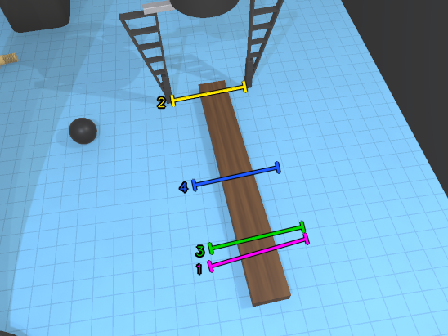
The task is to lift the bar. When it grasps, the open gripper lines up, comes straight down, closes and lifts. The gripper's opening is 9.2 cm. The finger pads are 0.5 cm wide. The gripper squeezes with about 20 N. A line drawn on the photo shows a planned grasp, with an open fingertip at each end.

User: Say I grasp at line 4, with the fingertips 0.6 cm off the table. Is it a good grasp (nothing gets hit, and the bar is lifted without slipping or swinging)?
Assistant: Yes
